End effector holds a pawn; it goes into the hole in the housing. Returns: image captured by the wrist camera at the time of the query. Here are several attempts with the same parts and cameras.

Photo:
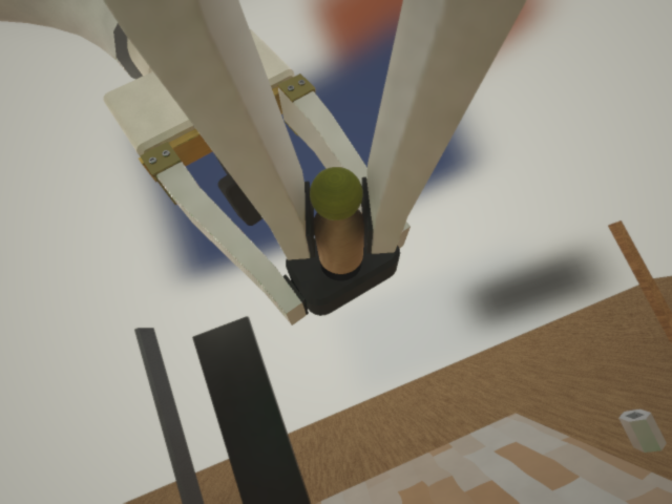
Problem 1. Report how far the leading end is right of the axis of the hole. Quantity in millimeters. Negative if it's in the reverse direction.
0
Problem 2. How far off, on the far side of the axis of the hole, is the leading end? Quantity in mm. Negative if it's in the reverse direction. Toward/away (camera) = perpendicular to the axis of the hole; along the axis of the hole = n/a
-2
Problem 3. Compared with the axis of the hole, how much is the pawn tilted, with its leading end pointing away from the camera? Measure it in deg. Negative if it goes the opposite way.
2
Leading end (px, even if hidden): x=341, y=254
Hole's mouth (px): x=341, y=261

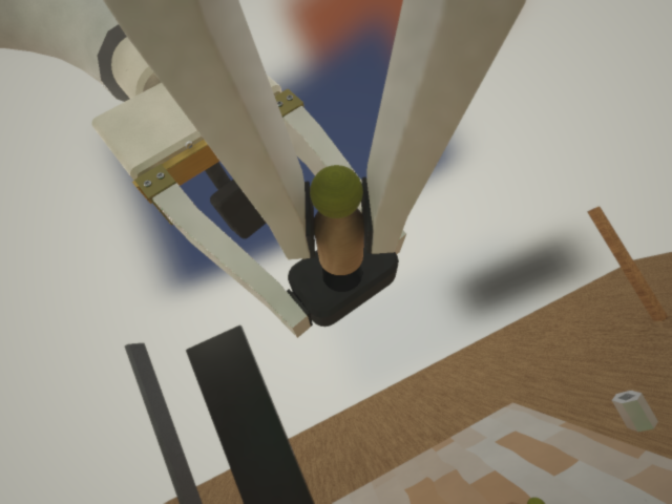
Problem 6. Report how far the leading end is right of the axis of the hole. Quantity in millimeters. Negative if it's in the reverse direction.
0
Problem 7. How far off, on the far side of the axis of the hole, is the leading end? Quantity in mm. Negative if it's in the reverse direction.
0
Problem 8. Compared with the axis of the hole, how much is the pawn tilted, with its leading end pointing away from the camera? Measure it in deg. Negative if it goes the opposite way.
0
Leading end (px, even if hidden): x=340, y=255
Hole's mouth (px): x=342, y=273

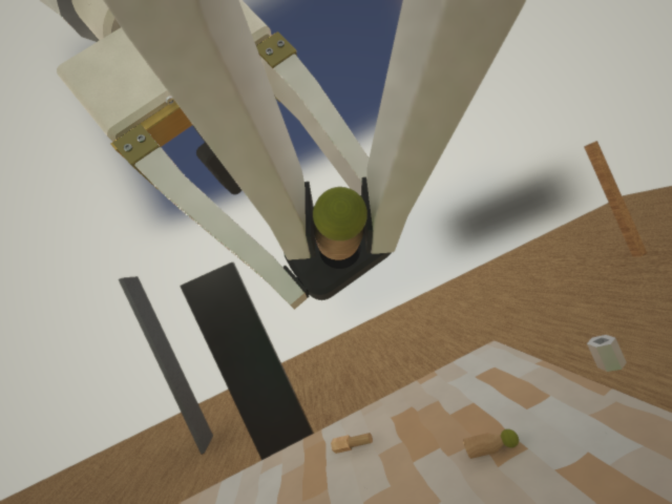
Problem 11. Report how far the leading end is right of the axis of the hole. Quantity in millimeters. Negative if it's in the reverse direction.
-1
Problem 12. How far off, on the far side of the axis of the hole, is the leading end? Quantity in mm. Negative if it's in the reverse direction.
2
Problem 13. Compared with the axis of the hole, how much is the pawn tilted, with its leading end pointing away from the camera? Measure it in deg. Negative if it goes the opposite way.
10
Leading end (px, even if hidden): x=338, y=238
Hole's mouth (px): x=339, y=248

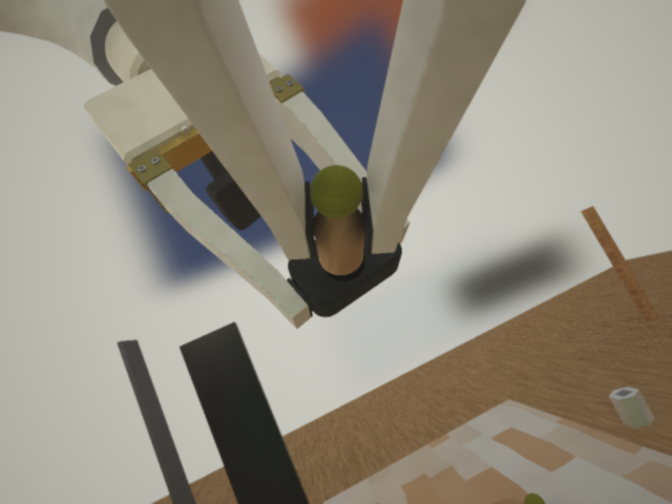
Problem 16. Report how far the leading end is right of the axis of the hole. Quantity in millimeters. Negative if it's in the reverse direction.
-1
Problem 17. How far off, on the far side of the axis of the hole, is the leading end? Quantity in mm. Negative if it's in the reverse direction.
-2
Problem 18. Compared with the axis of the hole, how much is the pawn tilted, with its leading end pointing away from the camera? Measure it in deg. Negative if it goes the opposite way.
0
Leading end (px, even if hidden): x=340, y=255
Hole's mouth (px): x=344, y=261

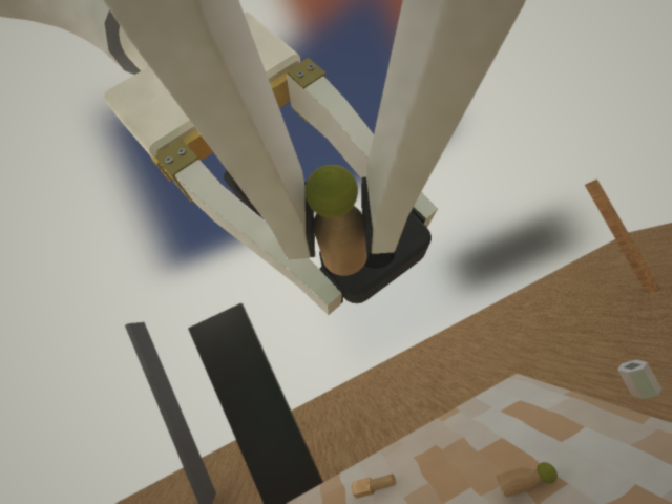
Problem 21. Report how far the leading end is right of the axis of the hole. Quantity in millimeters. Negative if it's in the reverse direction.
-14
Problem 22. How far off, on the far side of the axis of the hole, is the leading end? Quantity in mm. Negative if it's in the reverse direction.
-10
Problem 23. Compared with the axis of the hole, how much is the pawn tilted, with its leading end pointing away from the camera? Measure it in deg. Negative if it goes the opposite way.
-4
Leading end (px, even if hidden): x=345, y=256
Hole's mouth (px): x=375, y=249

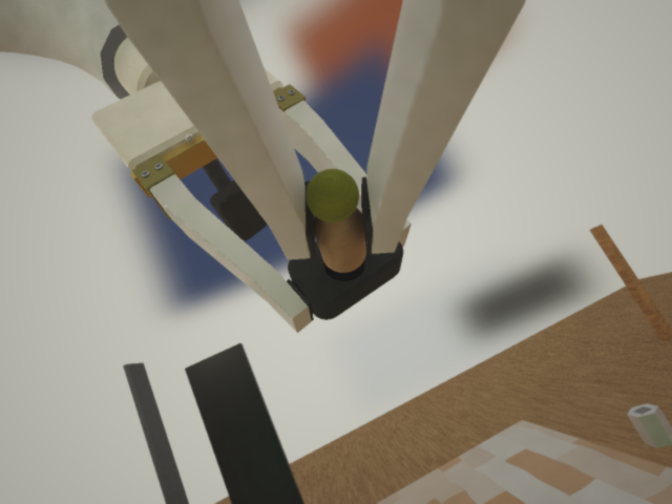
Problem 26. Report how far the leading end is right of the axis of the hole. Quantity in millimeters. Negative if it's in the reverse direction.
0
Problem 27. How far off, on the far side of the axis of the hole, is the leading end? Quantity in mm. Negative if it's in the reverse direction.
0
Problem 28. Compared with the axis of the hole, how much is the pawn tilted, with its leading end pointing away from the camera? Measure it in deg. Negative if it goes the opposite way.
7
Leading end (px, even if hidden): x=344, y=252
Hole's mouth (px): x=344, y=262

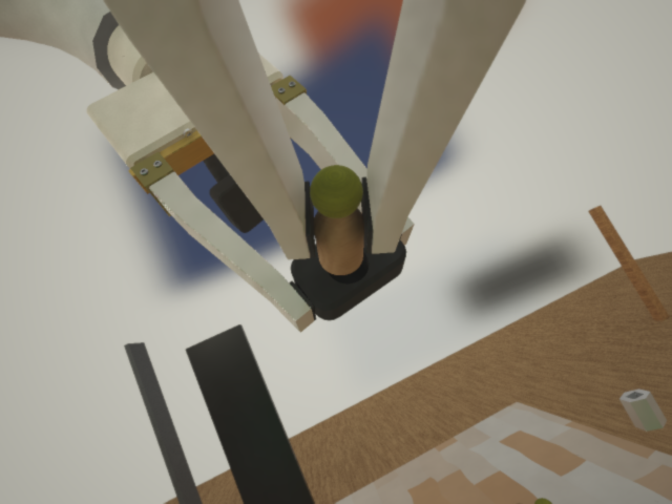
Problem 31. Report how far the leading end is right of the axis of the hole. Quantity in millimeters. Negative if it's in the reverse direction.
-3
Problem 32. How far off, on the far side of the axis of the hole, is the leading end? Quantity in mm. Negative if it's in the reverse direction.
0
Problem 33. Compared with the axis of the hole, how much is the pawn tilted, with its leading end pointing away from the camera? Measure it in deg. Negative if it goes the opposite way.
0
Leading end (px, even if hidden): x=340, y=255
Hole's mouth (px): x=347, y=264

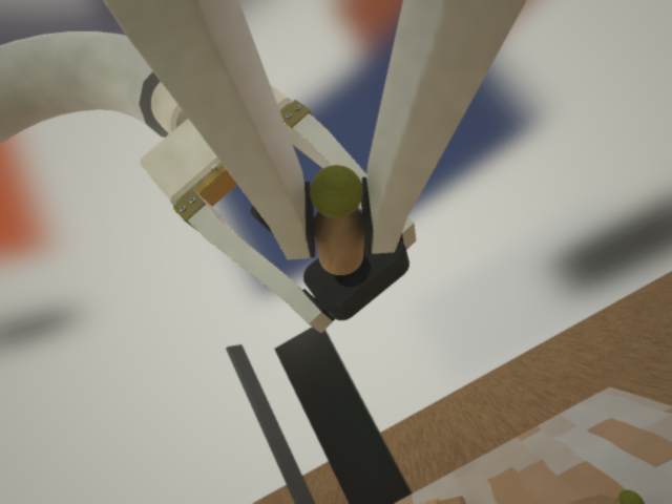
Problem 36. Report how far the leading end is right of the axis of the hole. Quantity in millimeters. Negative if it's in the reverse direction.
2
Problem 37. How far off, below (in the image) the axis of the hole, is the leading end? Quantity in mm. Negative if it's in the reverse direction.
5
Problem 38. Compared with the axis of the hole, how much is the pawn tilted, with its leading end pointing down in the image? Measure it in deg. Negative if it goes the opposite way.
1
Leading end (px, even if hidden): x=340, y=255
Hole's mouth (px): x=351, y=268
